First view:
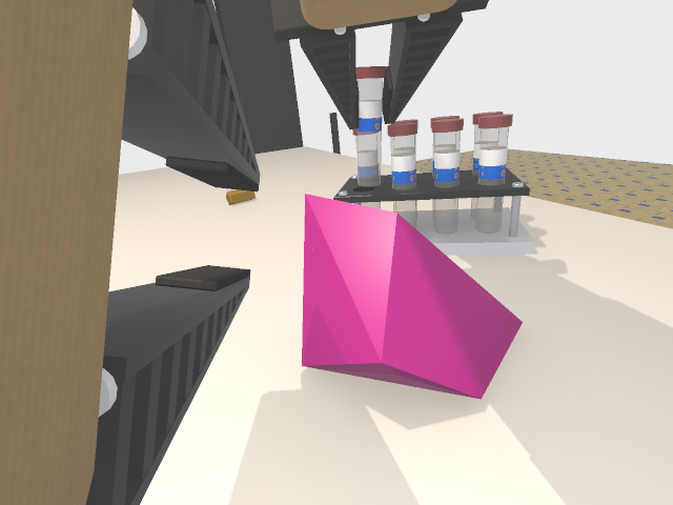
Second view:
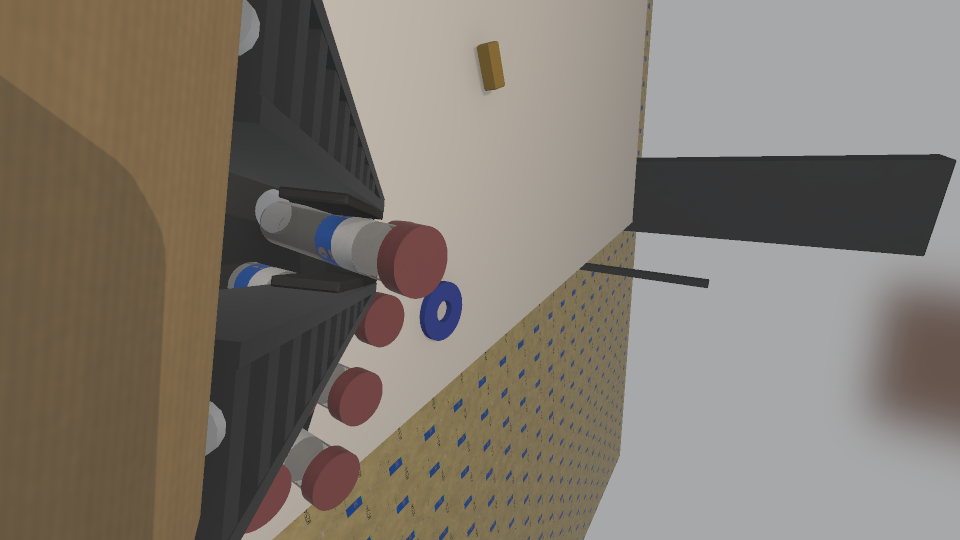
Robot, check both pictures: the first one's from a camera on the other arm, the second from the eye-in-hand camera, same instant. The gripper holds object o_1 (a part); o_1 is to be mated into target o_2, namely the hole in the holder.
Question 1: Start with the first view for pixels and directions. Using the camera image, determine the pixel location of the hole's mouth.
[363, 189]
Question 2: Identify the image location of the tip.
[369, 184]
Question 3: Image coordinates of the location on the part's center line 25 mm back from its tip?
[369, 147]
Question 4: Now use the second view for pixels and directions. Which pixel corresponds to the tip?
[280, 222]
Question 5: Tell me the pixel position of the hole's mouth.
[277, 211]
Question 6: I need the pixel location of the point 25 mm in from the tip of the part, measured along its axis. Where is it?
[318, 233]
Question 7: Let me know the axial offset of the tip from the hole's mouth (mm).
3
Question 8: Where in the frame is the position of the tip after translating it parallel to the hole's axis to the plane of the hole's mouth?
[276, 222]
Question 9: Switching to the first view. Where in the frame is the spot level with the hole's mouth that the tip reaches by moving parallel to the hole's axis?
[369, 188]
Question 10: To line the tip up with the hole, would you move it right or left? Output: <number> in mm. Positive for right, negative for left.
-4
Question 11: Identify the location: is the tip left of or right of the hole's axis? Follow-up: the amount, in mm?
4 mm right
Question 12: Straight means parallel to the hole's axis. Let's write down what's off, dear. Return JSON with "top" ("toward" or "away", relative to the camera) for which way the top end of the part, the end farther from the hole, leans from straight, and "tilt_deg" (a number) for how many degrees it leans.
{"top": "toward", "tilt_deg": 2.8}
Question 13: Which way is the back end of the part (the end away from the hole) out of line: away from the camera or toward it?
Toward it
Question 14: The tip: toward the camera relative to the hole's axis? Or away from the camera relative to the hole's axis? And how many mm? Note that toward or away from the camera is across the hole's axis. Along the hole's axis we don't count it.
0 mm
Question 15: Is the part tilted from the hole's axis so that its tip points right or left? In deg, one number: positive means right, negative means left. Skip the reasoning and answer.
-4.3
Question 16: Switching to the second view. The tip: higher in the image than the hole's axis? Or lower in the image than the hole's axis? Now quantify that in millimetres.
4 mm lower
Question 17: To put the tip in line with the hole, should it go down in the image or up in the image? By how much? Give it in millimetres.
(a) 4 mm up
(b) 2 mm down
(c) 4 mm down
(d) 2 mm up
a
